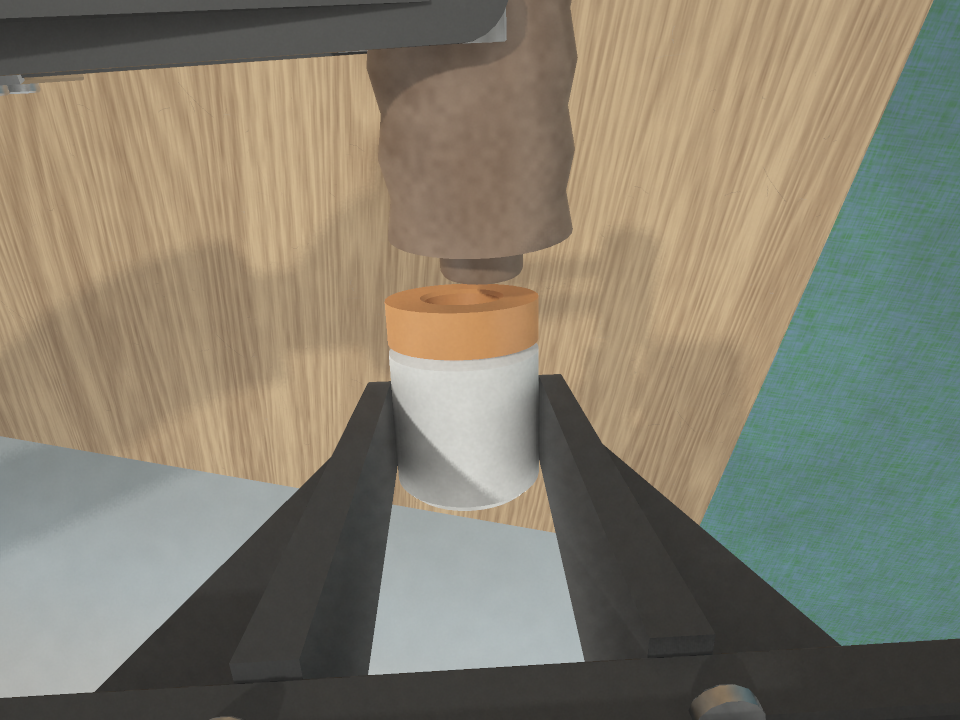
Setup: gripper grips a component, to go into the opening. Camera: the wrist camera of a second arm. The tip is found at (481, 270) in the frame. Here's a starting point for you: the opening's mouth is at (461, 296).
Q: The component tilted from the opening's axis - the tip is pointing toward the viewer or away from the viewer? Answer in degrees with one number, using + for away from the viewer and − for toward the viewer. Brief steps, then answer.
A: If it were straight, the component would be seen about 82° from end-on
It's seen about 71° from end-on
Its rear end leans 82 - 71 = 11° toward the viewer, so its tip points away from the viewer
=> +11

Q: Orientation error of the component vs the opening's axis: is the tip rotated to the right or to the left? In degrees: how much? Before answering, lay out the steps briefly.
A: Tip at (481, 270)
30 mm back along its center line: (471, 54)
If it were straight, that would be at (475, 58)
The difference has a component of 4.4 px to the left
At about 7.31 px/mm, that's 4.4 / 7.31 = 0.6 mm
Its rear end leans asin(0.6 / 30) = 1° that way, so its tip points to the right
=> 1 degree right

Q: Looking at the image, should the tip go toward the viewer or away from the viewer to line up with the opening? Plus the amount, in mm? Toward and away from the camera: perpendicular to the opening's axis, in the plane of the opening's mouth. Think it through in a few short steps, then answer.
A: Tip at (481, 270), opening at (461, 296)
Gap along the axis ≈ 5.7 mm
Pushed straight in, it lands at (483, 306)
Its miss has a component of 10.3 px toward the viewer
Scale that way ≈ 1.18 px/mm
Offset = 10.3 / 1.18 = 8.7 mm
=> 8.7 mm away
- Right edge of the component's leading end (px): (520, 268)
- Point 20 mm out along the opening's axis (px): (456, 175)
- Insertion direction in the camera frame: [0.03, 0.96, 0.29]
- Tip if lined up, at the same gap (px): (460, 263)
